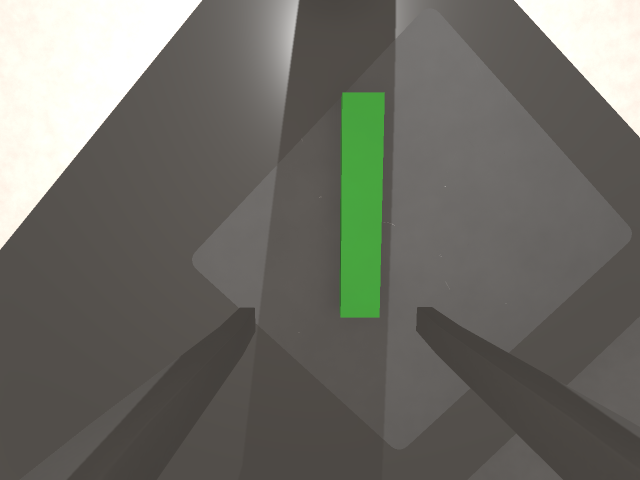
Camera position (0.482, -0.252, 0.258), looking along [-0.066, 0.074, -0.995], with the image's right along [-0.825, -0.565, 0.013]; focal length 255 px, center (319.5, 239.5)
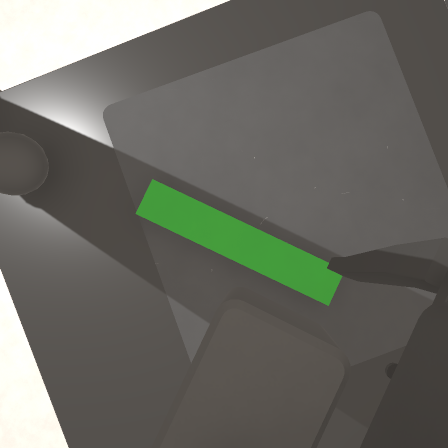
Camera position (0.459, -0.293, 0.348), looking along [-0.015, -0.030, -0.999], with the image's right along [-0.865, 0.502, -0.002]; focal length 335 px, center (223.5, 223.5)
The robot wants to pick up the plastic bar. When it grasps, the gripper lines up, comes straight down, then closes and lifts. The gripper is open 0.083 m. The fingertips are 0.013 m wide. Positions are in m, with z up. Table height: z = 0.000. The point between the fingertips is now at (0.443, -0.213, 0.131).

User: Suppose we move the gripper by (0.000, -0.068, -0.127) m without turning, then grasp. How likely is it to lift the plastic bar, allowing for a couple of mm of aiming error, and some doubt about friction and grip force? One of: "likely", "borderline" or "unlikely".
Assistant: likely

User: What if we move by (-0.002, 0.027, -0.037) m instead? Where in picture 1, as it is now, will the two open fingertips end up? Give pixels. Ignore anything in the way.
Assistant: (249, 331) and (374, 330)

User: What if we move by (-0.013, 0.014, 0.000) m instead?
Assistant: (261, 355) and (420, 354)
